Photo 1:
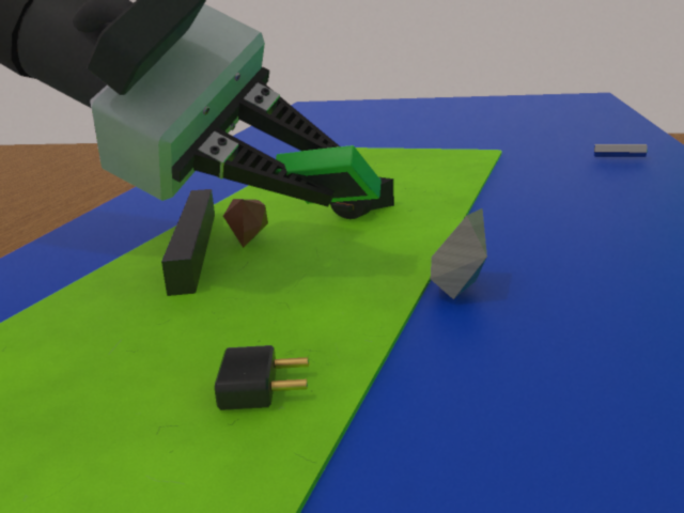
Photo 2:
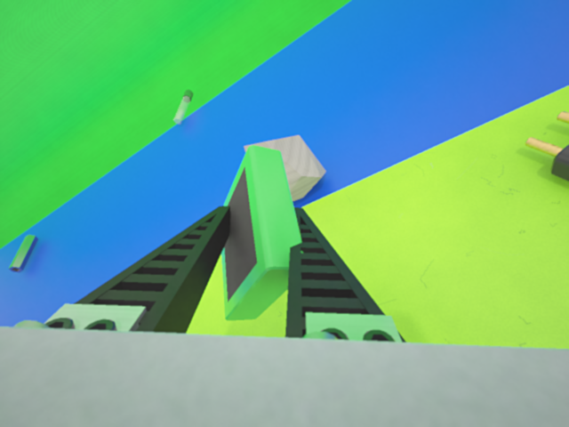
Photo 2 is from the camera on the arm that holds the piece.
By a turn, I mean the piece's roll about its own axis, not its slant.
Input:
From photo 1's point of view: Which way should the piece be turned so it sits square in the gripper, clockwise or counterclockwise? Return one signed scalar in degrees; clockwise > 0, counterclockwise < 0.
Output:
+25
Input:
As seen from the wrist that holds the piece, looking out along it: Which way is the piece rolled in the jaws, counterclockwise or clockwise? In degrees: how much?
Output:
25° clockwise
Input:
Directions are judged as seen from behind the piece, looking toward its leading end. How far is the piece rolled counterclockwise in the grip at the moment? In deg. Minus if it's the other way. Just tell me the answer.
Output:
-25
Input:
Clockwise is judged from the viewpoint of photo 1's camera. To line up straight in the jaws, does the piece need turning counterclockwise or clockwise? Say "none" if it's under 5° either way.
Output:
Clockwise
